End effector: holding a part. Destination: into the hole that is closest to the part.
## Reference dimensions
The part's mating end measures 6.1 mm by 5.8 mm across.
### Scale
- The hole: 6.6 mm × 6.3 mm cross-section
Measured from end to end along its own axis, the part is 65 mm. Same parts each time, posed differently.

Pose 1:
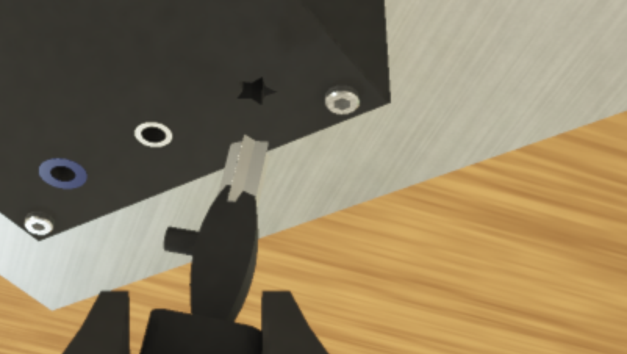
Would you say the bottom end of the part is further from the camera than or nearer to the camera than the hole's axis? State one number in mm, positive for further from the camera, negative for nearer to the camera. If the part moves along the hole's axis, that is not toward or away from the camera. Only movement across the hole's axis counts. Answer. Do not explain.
1.4

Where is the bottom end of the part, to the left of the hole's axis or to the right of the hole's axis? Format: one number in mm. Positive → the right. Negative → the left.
0.1

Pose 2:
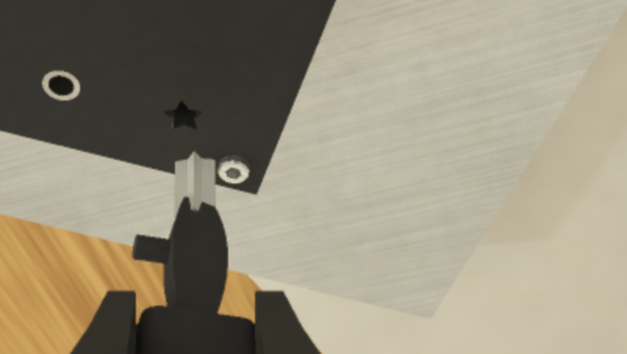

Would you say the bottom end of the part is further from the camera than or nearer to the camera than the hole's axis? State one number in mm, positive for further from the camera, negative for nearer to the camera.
0.1

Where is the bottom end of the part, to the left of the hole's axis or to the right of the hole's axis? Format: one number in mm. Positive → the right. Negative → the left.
3.1

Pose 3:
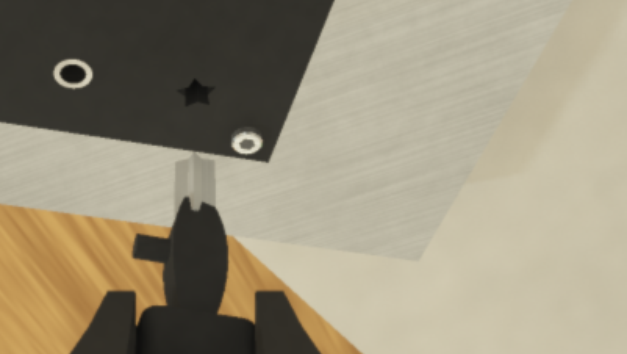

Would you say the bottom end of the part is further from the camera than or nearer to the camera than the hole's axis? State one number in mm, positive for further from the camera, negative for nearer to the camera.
2.0

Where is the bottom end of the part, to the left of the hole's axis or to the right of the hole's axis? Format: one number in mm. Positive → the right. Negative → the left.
-0.5

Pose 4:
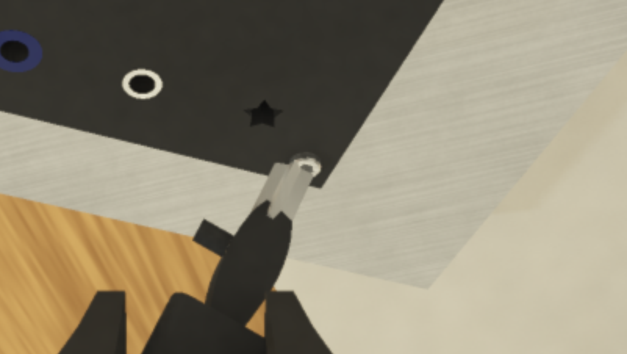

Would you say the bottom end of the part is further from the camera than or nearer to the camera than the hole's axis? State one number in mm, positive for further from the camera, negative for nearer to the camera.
0.8

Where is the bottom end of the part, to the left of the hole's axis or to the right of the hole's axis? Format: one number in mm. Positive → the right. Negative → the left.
4.1

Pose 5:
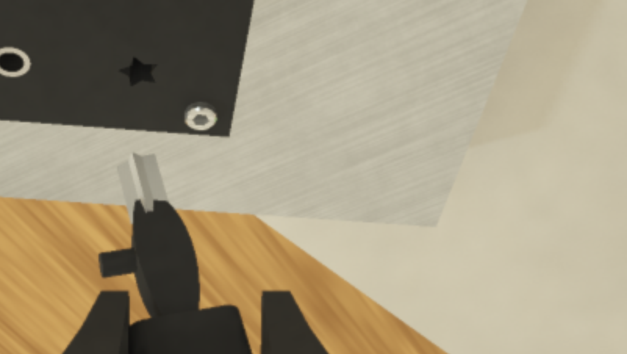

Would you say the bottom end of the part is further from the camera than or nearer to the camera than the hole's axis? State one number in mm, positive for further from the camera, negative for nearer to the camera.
6.0

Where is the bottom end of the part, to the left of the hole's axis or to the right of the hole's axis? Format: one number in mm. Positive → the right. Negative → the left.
0.5

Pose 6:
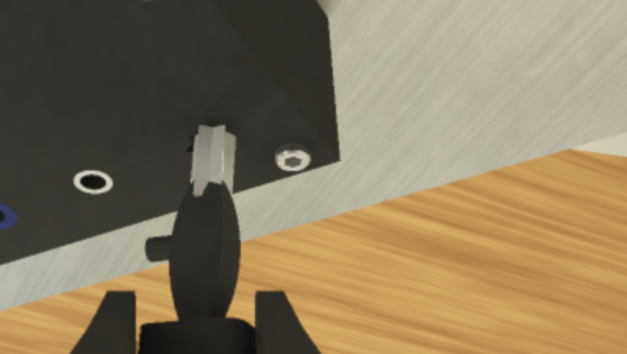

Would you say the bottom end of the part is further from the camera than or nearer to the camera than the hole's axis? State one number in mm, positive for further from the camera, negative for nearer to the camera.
-3.9

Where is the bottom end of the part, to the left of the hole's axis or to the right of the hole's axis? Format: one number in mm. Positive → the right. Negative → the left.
1.4

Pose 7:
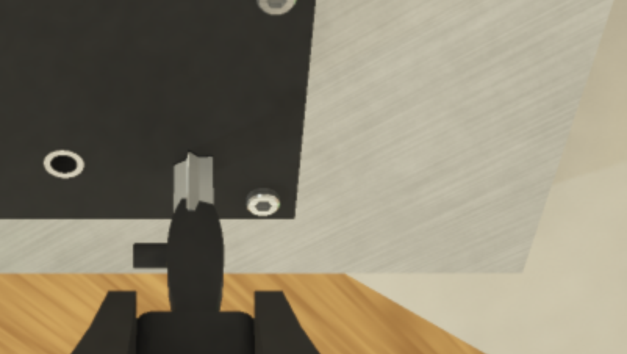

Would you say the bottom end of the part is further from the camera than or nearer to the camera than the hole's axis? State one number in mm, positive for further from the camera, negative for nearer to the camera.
0.0

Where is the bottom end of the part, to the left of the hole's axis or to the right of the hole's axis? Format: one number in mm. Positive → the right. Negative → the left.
0.0

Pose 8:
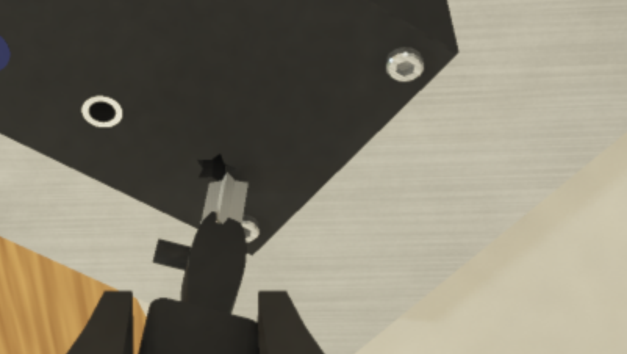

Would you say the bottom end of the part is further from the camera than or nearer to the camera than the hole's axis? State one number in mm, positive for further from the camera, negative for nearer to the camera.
2.1

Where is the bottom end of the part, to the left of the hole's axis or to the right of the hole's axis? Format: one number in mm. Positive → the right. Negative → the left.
2.5
